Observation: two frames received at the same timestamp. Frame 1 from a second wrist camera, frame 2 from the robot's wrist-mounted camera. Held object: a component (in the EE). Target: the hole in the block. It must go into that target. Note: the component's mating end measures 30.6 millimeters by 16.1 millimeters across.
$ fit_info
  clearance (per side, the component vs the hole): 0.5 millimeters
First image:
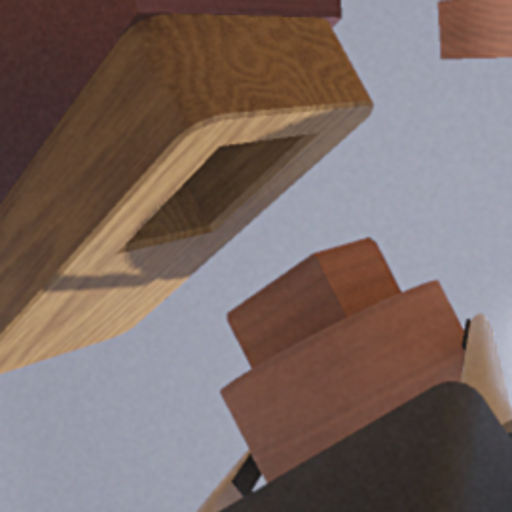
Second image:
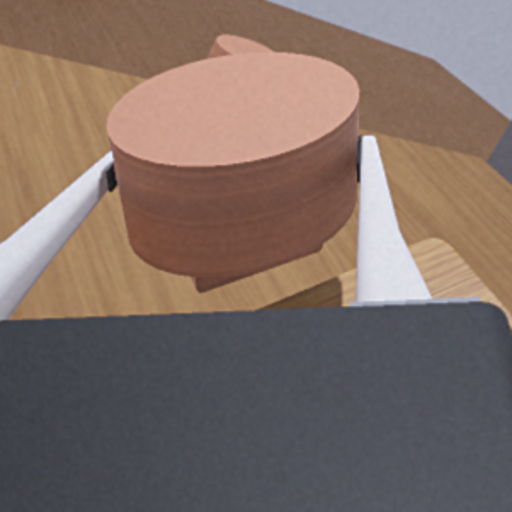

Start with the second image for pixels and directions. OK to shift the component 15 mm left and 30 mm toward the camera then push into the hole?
Not yet. Swing the component's back end 2° left, pivoting on its leading end. Then make that move, and slide it straight in.

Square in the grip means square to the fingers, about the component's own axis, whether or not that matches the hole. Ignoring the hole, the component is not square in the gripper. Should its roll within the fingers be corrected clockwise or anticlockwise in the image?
Clockwise

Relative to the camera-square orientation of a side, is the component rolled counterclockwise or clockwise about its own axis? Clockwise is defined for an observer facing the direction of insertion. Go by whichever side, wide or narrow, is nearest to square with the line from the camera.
Counterclockwise
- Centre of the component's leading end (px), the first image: [297, 275]
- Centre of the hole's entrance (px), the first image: [216, 194]
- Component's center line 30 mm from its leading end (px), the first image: [366, 410]
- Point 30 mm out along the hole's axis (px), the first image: [308, 362]
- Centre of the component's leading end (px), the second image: [250, 251]
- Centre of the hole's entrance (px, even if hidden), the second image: [204, 402]
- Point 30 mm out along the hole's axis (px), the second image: [184, 304]
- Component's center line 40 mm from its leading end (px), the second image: [239, 111]
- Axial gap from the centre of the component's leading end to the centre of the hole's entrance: 11 mm
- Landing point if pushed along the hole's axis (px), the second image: [254, 283]
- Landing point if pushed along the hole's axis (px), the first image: [270, 226]

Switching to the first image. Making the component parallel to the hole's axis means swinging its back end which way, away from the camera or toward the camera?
Toward

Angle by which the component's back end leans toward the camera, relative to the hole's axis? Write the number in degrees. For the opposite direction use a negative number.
-2
